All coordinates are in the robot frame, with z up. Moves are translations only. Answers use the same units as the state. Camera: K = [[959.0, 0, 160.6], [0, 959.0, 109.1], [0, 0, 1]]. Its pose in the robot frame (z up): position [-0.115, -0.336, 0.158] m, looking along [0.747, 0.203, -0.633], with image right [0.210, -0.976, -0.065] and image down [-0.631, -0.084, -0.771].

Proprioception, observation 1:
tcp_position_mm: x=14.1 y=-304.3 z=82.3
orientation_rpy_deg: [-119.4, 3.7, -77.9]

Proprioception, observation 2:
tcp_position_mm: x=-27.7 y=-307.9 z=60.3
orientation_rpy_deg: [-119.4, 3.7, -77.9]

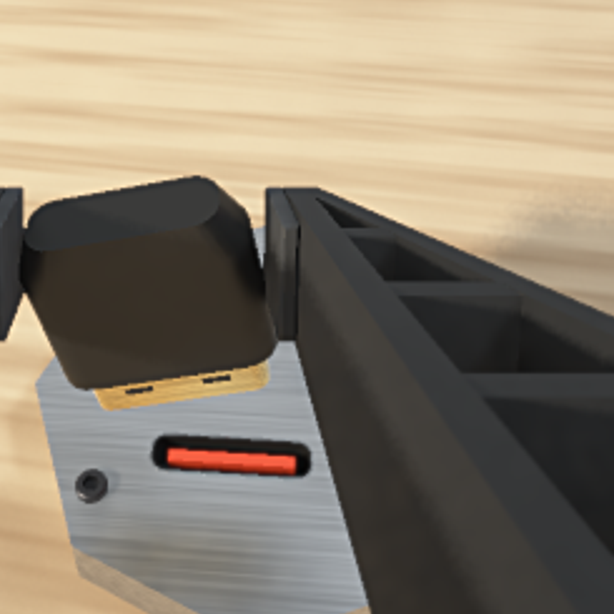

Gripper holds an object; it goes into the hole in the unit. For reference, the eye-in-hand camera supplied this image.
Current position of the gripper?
x=-27.7 y=-307.9 z=60.3
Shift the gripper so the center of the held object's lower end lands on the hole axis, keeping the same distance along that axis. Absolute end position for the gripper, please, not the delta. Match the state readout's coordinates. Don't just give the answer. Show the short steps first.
Now at x=-27.7 y=-307.9 z=60.3
Move by x=3.2 y=-6.3 z=0.0
x: -27.7 + 3.2 = -24.5
y: -307.9 - 6.3 = -314.2
z: 60.3 + 0.0 = 60.3
So: x=-24.5 y=-314.2 z=60.3
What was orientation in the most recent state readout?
[-119.4, 3.7, -77.9]
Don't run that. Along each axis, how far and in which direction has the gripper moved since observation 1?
x=-41.8 y=-3.6 z=-22.0
